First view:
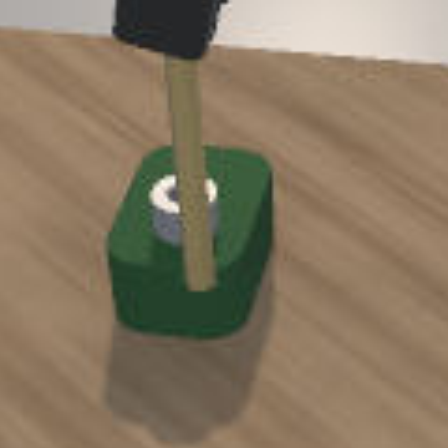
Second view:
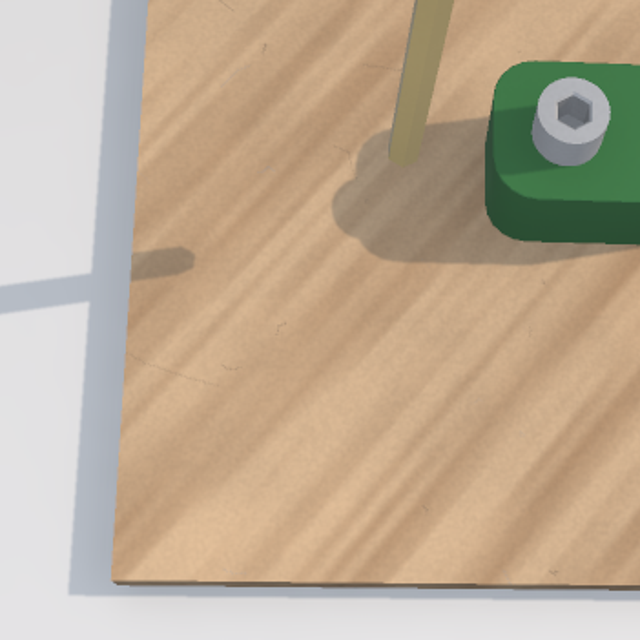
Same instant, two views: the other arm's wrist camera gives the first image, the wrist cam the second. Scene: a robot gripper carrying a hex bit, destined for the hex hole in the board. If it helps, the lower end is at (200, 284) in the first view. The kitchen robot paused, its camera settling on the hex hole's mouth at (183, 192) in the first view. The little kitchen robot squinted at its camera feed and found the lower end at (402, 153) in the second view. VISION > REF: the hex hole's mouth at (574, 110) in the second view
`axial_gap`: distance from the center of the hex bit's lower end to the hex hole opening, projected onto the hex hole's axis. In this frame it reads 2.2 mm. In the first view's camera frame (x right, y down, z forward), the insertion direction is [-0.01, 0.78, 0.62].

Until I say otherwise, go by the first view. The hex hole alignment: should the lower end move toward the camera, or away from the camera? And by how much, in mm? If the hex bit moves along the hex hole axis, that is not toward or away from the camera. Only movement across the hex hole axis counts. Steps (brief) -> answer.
The first view: lower end at (200, 284), hex hole at (183, 192)
The second view: lower end at (402, 153), hex hole at (574, 110)
Let g be the gap along the axis, d the offset away from the first view's camera, and s the offset to the right in the first view
s ≈ 1.3 mm
In the first view it looks -13.5 mm out along the axis: 0.8 g + 0.6 d = -13.5
In the second view it looks -20.7 mm across the axis (right is positive): 0.84 d + 0.55 s = -20.7
Solving: g = 2.2 mm, d = -25.5 mm
=> Away, 25.5 mm
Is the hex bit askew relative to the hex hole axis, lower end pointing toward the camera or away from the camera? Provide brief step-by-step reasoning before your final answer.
If it were straight, the hex bit would be seen about 50° from end-on
It's seen about 55° from end-on
Its back end leans 55 - 50 = 5° away from the camera, so its lower end points toward the camera
=> Toward
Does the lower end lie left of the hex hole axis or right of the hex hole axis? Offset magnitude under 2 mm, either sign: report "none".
none
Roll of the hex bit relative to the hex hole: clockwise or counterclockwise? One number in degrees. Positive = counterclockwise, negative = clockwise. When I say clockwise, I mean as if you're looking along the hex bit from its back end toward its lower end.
0
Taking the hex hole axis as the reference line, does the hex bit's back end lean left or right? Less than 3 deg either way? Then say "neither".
neither
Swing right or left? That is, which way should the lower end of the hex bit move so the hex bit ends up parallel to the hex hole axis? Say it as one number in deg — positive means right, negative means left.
0
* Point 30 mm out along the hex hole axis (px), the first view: (168, 30)
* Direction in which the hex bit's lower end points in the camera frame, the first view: [0.01, 0.83, 0.55]
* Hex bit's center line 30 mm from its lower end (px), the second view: (430, 16)
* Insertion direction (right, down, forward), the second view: [-0.07, 0.23, 0.97]
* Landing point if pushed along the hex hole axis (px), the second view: (402, 161)
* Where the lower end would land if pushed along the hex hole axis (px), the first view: (201, 295)
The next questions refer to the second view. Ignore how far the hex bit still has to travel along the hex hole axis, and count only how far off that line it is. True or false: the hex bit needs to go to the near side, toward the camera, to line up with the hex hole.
False
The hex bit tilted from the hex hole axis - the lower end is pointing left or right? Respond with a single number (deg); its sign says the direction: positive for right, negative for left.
-4
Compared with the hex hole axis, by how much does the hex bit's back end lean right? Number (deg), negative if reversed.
4
